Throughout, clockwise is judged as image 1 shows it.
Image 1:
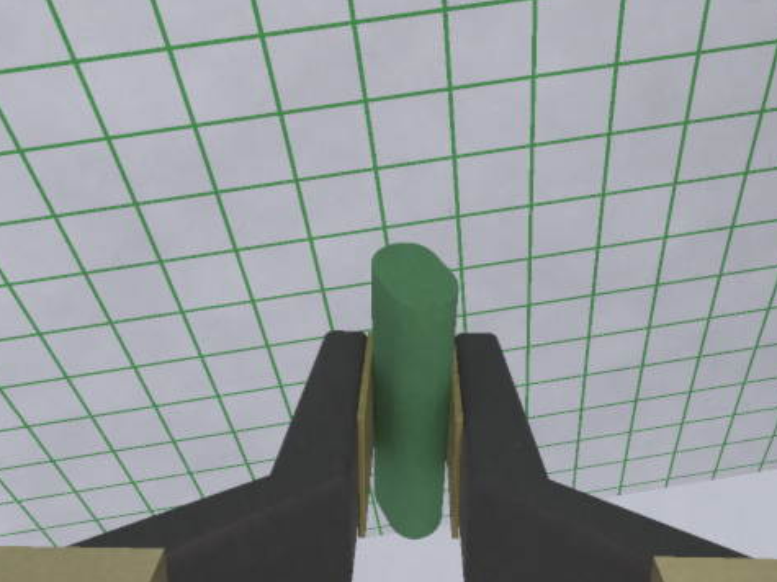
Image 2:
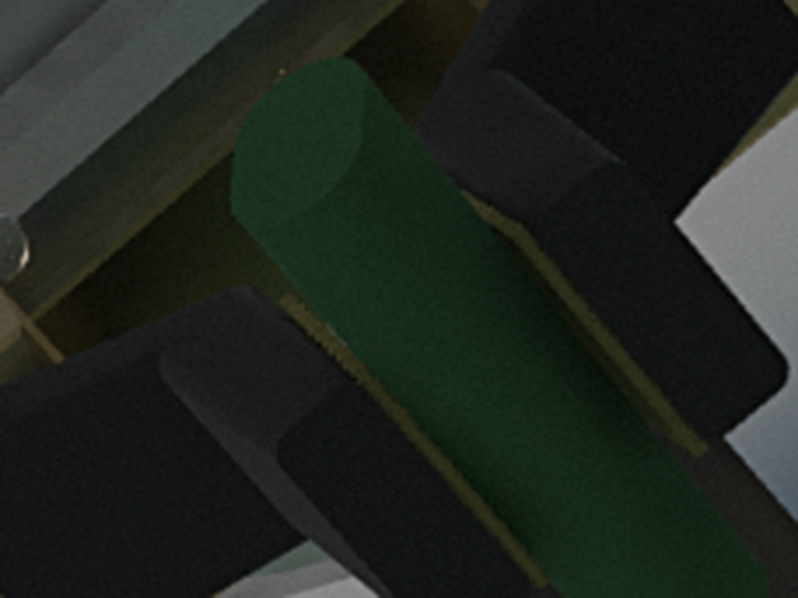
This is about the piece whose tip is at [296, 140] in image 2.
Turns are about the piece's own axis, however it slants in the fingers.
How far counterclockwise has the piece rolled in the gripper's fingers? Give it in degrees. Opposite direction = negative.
30

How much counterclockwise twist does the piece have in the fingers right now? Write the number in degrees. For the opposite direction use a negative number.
30
